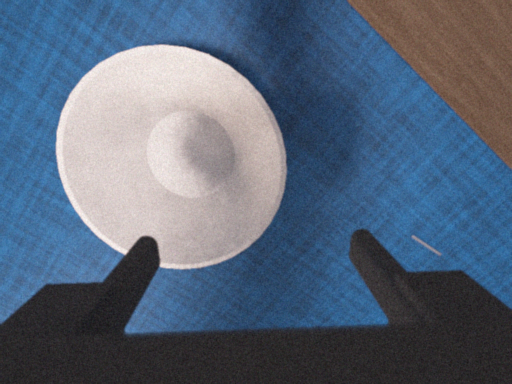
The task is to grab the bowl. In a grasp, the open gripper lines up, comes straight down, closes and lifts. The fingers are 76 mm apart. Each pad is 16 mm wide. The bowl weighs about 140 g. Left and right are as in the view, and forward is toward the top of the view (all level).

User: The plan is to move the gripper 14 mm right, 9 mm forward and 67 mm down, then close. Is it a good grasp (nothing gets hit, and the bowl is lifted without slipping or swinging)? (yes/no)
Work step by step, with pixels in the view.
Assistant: Open fingertips: [215, 183] and [335, 179]
Their height above the table: 63 mm
Way in: clear.
Between the pads: nothing. They close 6 mm short of it.
Answer: no

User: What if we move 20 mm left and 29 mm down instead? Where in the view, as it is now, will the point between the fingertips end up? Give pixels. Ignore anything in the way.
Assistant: [214, 219]

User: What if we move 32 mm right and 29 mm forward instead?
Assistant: [340, 179]

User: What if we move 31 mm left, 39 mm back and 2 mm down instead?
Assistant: [185, 321]

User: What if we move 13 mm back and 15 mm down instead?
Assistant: [254, 256]

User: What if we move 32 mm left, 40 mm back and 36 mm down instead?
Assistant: [198, 276]

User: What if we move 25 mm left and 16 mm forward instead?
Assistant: [190, 212]

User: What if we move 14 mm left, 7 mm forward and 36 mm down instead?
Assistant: [227, 201]

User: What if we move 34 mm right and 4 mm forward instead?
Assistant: [339, 237]
